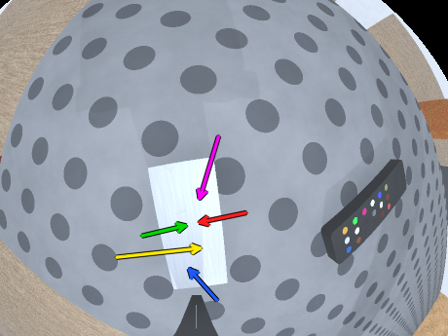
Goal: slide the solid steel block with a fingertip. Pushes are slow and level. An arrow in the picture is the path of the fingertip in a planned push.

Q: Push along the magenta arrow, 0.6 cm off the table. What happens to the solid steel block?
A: It slides along with almost no turn.
